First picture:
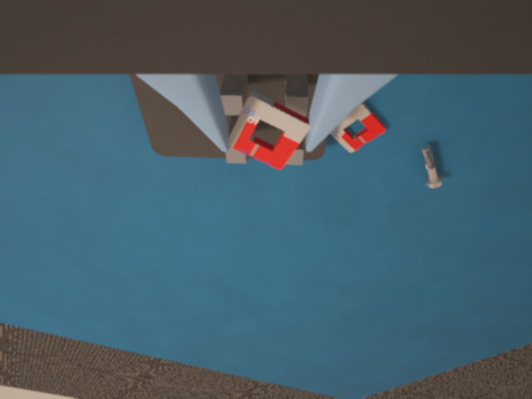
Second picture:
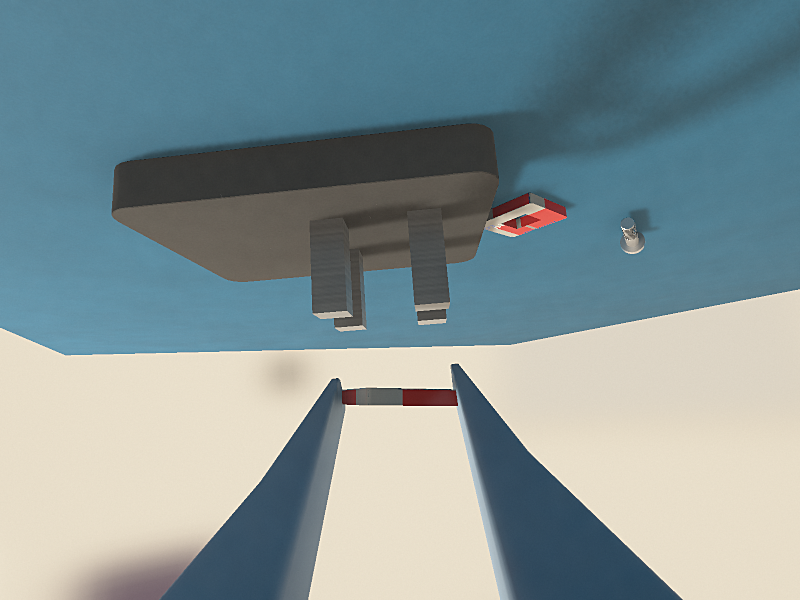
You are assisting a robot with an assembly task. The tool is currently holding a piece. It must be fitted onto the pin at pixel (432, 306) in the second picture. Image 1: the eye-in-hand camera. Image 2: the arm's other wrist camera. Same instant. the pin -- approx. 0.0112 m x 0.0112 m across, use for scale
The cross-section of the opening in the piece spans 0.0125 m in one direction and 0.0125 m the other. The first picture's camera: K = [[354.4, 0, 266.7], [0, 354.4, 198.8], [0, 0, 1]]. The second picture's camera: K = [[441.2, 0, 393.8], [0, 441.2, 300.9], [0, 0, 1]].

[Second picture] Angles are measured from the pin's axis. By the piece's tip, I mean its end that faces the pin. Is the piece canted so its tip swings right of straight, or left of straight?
Right
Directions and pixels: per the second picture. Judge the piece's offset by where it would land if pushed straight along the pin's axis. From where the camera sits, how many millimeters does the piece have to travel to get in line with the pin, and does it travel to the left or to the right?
13.2 mm, to the right
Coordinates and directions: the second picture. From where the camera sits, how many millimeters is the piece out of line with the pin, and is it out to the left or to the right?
13.2 mm, to the left
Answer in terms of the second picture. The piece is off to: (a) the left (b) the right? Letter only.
a
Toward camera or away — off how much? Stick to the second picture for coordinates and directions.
3.8 mm toward the camera.
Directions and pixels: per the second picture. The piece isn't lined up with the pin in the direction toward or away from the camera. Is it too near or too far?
Too near
